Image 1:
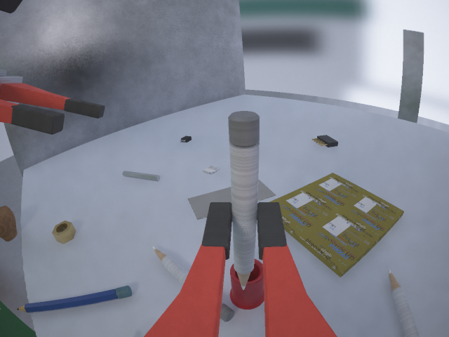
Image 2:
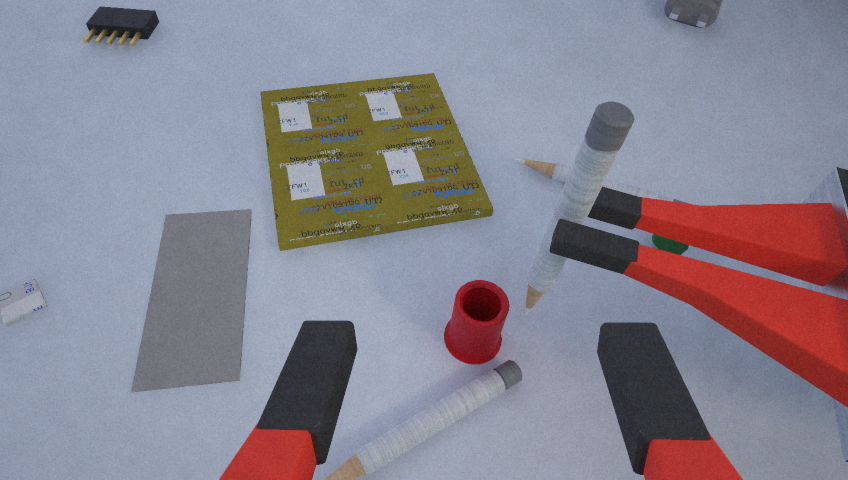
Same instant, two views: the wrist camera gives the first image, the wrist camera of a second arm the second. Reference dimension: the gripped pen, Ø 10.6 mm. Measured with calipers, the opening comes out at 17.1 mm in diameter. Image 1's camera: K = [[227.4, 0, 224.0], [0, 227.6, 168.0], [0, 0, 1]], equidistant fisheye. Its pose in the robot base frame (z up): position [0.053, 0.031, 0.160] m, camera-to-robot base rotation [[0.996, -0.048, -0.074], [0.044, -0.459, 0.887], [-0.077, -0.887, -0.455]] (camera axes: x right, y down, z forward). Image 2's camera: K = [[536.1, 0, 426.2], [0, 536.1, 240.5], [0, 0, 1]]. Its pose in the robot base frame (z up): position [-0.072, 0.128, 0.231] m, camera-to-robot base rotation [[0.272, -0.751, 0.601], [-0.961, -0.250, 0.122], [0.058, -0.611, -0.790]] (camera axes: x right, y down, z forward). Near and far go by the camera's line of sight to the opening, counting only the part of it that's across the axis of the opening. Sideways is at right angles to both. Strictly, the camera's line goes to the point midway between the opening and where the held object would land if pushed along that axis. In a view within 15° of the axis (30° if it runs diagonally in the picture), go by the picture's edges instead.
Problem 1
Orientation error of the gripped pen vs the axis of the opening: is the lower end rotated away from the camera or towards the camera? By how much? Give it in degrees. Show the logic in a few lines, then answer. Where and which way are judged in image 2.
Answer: If it were straight, the gripped pen would be seen about 33° from end-on
It's seen about 35° from end-on
Its upper end leans 35 - 33 = 2° away from the camera, so its lower end points towards the camera
Answer: 2° towards

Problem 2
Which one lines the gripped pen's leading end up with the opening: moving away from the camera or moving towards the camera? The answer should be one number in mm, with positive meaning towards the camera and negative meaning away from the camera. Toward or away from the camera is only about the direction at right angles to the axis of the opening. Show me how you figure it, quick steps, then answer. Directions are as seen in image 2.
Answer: Image 2: lower end at (525, 313), opening at (482, 302)
Image 1: lower end at (243, 289), opening at (247, 270)
Let g be the gap along the axis, d the offset away from image 2's camera, and s the offset to the right in image 2
s ≈ 18.7 mm
In image 2 it looks 0.4 mm out along the axis: 0.54 g + 0.84 d - 0.06 s = 0.4
In image 1 it looks -2.6 mm across the axis (right is positive): 1.0 d - 0.07 s = -2.6
Solving: g = 4.8 mm, d = -1.3 mm
Answer: -1.3

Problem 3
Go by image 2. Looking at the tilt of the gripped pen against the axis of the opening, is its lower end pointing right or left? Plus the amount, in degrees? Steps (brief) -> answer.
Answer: Lower end at (525, 313)
50 mm back along its center line: (559, 238)
If it were straight, that would be at (555, 240)
The difference has a component of 3.4 px right
At about 2.97 px/mm, that's 3.4 / 2.97 = 1.1 mm
Its upper end leans asin(1.1 / 50) = 1° that way, so its lower end points left
Answer: 1° left

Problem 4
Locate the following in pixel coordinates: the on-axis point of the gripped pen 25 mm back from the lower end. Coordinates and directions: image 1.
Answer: (243, 265)

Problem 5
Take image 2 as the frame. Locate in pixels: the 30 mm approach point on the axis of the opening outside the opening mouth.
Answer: (493, 262)

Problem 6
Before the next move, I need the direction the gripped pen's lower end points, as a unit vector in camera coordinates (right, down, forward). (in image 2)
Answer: [-0.09, 0.63, 0.77]

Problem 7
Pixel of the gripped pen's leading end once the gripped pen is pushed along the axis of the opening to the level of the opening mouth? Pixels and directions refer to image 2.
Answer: (523, 319)

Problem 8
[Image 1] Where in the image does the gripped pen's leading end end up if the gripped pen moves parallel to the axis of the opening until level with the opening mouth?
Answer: (243, 293)

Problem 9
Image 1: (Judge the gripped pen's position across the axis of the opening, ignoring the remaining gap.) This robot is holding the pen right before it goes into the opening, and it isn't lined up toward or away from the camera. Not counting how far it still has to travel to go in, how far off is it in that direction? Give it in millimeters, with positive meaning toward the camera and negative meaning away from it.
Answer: +18.5 mm

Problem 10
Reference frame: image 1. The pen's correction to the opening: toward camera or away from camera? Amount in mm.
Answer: Away from camera, 18.5 mm.
